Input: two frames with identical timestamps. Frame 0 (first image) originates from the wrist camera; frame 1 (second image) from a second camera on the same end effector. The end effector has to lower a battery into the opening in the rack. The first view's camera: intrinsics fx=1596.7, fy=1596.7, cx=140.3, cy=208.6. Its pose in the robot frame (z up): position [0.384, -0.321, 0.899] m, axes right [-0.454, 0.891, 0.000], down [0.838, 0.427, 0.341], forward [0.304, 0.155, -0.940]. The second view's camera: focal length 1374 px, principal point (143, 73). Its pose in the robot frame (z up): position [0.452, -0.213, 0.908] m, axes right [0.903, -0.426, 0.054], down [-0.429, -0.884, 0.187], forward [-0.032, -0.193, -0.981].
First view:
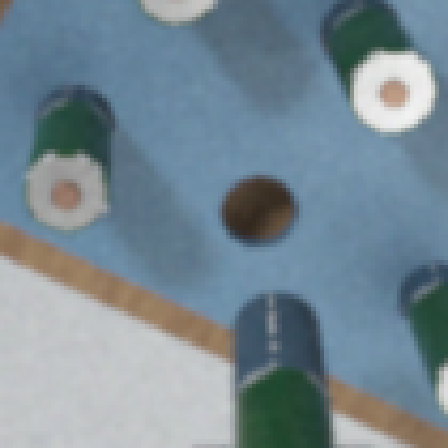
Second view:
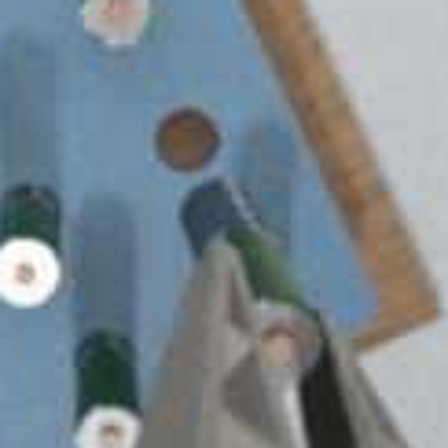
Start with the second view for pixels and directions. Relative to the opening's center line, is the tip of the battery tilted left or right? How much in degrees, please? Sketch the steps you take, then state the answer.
Tip at (217, 214)
30 mm back along its center line: (254, 295)
If it were straight, that would be at (244, 287)
The difference has a component of 10.7 px right
At about 8.48 px/mm, that's 10.7 / 8.48 = 1.3 mm
Its rear end leans asin(1.3 / 30) = 2° that way, so its tip points left
Final answer: 2° left
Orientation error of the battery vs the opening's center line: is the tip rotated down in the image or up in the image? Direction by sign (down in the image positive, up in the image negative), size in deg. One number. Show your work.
Tip at (217, 214)
30 mm back along its center line: (254, 295)
If it were straight, that would be at (244, 287)
The difference has a component of 8.1 px down in the image
At about 8.12 px/mm, that's 8.1 / 8.12 = 1.0 mm
Its rear end leans asin(1.0 / 30) = 2° that way, so its tip points up in the image
Final answer: -2
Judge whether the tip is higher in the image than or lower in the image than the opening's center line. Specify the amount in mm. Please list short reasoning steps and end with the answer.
Tip at (217, 214), opening at (187, 140)
Gap along the axis ≈ 41.1 mm
Pushed straight in, it lands at (190, 143)
Its miss has a component of 3.3 px down in the image
Scale that way ≈ 5.79 px/mm
Offset = 3.3 / 5.79 = 0.6 mm
Final answer: 0.6 mm lower
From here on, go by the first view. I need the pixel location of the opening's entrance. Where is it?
(259, 212)
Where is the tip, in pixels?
(276, 330)
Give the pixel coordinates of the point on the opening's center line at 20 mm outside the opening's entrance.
(269, 264)
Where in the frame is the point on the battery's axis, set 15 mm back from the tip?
(279, 387)
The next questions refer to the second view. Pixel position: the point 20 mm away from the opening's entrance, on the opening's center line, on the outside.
(198, 171)
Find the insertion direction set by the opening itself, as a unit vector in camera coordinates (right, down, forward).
[-0.05, -0.19, 0.98]
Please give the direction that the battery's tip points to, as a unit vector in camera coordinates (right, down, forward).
[-0.10, -0.22, 0.97]
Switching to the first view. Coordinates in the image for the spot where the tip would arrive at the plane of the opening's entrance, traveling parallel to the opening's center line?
(253, 211)
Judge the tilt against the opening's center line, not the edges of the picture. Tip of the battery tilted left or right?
Right
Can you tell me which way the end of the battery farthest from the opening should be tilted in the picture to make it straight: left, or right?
Right
